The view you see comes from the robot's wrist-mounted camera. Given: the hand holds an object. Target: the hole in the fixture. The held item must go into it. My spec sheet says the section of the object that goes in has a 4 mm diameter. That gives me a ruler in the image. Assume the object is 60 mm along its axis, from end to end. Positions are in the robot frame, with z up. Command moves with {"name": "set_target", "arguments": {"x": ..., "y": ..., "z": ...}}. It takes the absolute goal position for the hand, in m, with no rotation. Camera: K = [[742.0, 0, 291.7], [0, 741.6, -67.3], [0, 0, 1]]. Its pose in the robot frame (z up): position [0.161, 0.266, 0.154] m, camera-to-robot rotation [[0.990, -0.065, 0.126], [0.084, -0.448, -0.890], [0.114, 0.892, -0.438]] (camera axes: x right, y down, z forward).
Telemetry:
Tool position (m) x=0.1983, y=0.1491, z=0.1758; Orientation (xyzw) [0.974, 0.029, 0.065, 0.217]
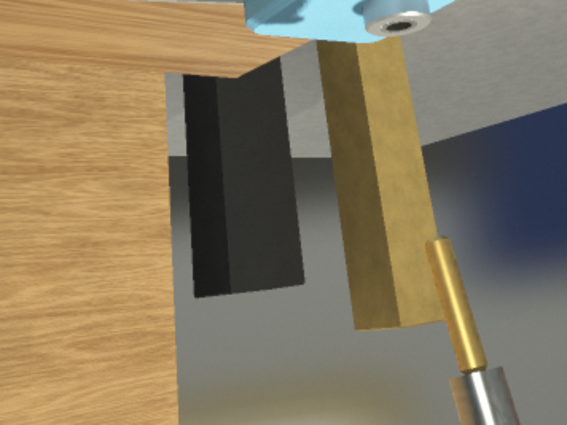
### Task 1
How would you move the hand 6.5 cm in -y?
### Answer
{"name": "set_target", "arguments": {"x": 0.1983, "y": 0.0841, "z": 0.1758}}
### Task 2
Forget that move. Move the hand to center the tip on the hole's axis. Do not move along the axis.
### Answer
{"name": "set_target", "arguments": {"x": 0.1975, "y": 0.1535, "z": 0.1758}}
